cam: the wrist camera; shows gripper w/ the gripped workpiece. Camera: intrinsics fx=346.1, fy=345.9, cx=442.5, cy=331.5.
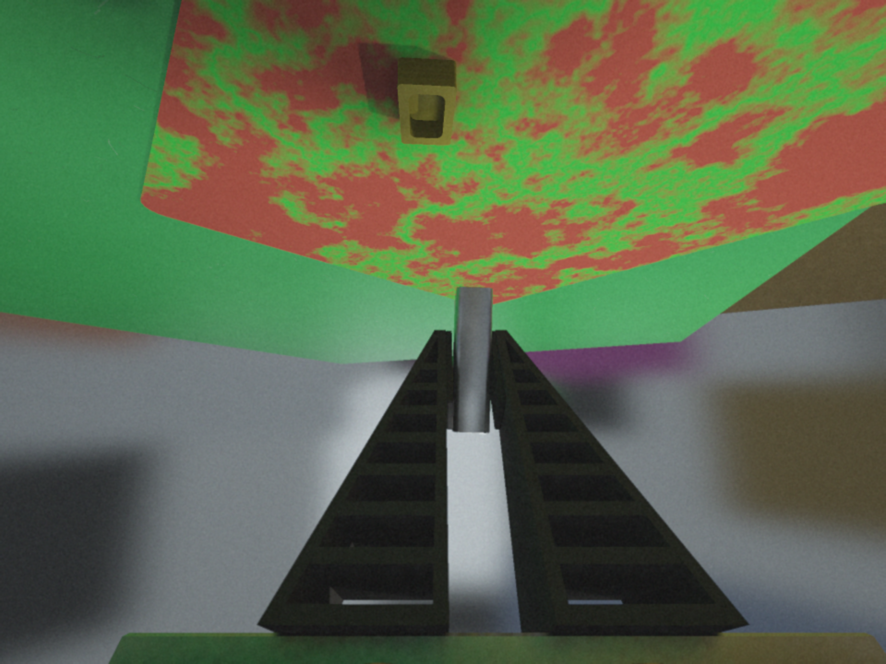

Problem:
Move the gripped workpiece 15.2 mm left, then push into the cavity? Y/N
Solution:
No. Swing the gripped workpiece's rear end 3 deg right and 6 deg toward the camera, pivoting on its tip. Turn it 4 deg clockwise, as seen from its rear end. Then make that move, and push it straight in.

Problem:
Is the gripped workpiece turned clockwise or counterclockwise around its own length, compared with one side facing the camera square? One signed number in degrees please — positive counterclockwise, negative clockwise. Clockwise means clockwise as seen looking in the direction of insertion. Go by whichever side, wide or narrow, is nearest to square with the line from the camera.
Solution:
-4
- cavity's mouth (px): (426, 118)
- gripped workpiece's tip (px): (472, 293)
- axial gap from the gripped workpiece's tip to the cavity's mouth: 67.8 mm
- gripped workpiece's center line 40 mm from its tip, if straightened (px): (476, 417)
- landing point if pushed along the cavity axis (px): (467, 117)
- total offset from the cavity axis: 15.2 mm
